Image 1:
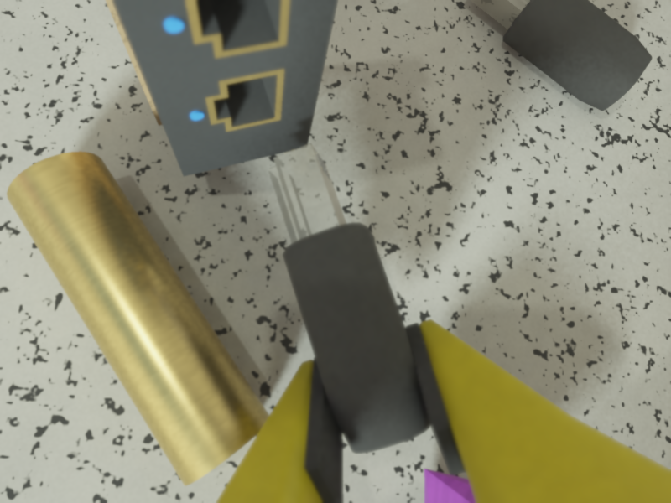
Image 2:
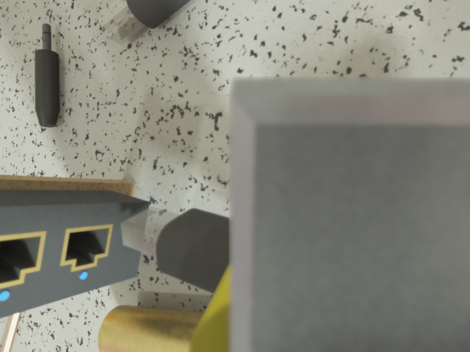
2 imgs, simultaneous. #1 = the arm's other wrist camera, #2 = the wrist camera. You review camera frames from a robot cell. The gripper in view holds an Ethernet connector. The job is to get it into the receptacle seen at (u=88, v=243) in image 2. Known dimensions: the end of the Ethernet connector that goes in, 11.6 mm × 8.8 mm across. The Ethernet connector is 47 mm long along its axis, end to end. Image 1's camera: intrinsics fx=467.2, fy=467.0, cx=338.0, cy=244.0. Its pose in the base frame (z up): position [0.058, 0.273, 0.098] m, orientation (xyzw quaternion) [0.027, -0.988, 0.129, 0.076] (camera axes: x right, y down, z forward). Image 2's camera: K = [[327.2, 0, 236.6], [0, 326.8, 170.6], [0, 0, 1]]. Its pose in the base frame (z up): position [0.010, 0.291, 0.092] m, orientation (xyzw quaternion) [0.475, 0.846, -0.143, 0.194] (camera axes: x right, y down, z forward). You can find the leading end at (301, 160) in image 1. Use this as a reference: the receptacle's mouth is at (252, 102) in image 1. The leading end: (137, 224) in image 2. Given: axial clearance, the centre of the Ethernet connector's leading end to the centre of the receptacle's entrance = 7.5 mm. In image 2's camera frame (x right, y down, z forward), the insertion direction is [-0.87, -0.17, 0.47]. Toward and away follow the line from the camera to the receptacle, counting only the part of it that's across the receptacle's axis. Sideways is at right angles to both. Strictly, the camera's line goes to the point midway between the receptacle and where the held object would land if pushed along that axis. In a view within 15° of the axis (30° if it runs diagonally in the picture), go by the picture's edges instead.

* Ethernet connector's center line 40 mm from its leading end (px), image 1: (377, 388)
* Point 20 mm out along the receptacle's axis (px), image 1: (291, 221)
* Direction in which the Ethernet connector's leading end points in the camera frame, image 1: [-0.32, -0.93, 0.19]
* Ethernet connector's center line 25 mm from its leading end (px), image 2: (211, 249)
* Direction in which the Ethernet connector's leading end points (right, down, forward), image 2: [-0.87, -0.17, 0.47]
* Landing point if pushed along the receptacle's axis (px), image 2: (118, 218)
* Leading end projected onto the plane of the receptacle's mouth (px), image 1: (288, 123)
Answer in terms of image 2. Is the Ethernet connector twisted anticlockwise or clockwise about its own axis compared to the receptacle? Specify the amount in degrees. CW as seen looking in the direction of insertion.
Anticlockwise, 21 degrees
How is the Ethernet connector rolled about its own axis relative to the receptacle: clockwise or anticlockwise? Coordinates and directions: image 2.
Anticlockwise
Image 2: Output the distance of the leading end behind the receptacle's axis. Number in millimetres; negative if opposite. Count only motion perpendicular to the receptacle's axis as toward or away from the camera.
6.1
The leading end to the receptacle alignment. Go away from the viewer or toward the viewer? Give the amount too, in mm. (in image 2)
Toward, 6.1 mm
